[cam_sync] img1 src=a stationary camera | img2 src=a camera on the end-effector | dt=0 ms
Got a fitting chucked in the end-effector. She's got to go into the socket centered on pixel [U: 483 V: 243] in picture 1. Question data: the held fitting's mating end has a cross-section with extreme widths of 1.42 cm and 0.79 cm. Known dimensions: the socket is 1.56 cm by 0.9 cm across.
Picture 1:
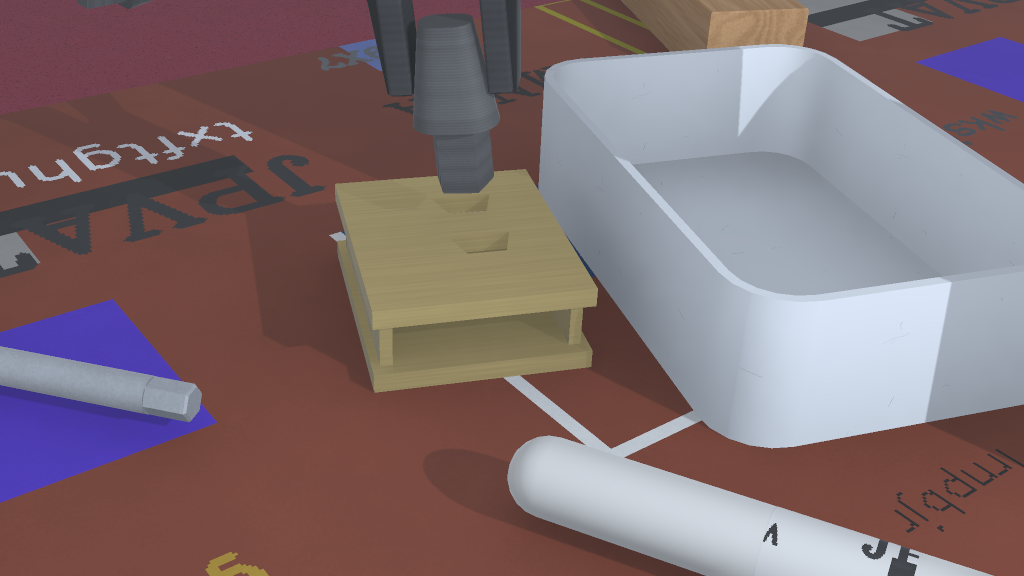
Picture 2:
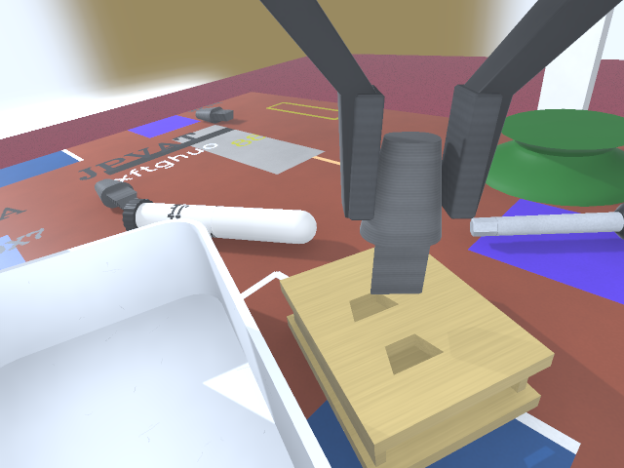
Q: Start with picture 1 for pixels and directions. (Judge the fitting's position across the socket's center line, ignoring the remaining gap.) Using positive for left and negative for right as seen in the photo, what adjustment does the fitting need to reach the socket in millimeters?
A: -5 mm

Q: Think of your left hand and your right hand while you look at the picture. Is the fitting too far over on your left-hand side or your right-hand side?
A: It's too far over on the left-hand side.

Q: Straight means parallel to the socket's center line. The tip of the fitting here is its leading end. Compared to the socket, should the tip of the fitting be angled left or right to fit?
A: Left.

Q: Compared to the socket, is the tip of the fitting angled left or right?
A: Right.

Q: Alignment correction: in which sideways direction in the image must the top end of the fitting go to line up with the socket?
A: Right

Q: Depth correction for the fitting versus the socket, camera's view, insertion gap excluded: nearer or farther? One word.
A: nearer

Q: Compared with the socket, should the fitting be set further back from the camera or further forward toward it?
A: Further forward

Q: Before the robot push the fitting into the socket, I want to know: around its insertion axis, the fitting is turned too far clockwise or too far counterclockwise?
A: Too far clockwise
